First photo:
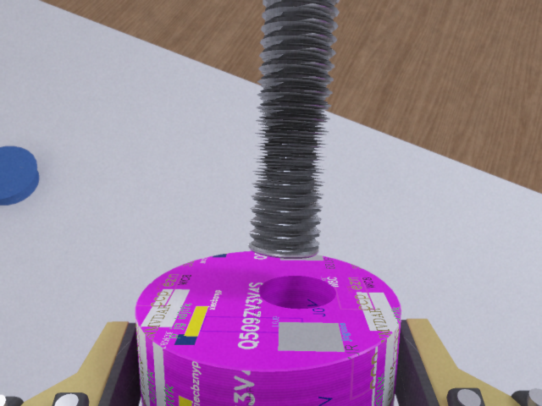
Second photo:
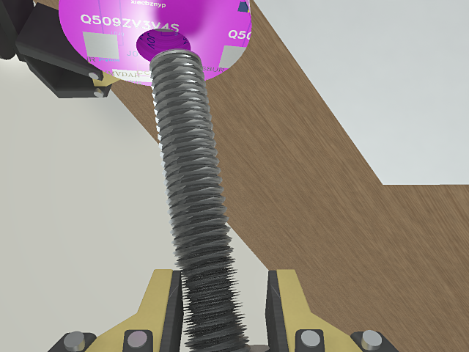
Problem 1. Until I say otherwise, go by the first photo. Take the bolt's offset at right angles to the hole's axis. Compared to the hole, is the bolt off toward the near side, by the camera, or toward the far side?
Toward the far side, 4.1 mm.

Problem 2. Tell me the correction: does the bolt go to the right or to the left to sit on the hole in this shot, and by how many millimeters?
To the right, 3.9 millimeters

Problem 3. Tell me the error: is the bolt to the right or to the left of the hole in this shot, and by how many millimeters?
To the left, 3.9 millimeters

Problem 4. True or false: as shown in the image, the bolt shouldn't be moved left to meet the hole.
True

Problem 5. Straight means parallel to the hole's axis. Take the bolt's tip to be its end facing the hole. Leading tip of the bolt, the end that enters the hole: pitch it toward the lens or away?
Away

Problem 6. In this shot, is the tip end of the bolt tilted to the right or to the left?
It's tilted to the left.

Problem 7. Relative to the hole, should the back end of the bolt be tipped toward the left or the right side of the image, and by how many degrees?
Toward the left side, 3 degrees
